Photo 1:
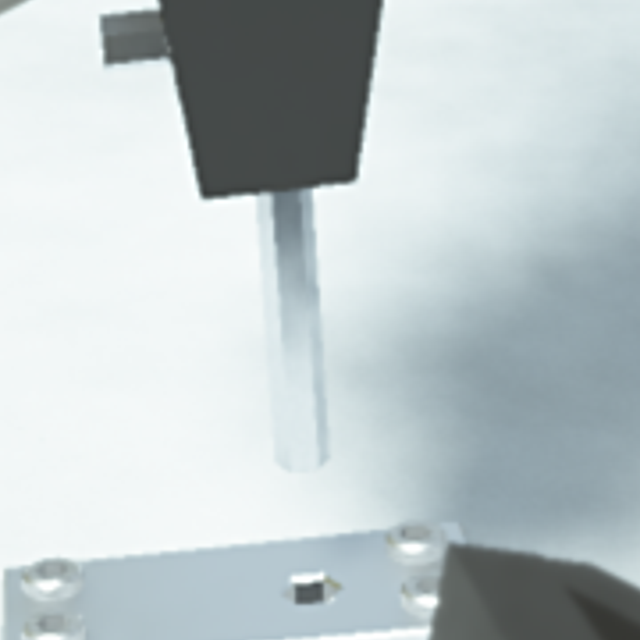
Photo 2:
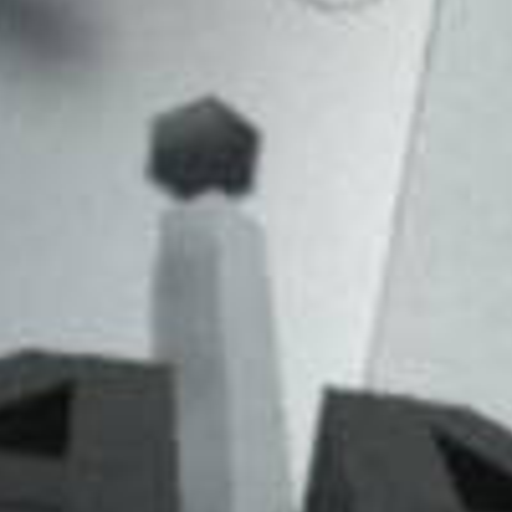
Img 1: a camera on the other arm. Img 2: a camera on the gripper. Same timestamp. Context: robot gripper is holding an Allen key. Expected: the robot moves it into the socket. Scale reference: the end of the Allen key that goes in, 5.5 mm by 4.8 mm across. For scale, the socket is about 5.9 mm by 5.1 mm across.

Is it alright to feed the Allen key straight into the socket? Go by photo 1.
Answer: Yes. It's lined up and straight, so slide it straight in.
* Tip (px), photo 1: (302, 463)
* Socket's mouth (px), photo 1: (310, 589)
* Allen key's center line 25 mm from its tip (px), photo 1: (286, 227)
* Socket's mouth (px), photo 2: (203, 156)
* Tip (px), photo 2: (206, 246)
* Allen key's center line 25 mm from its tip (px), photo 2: (216, 472)
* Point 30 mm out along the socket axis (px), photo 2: (212, 376)
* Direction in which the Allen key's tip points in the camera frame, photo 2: [0.03, -0.36, 0.93]
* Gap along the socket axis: 14.4 mm
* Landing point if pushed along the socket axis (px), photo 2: (202, 155)
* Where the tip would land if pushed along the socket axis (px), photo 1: (311, 589)
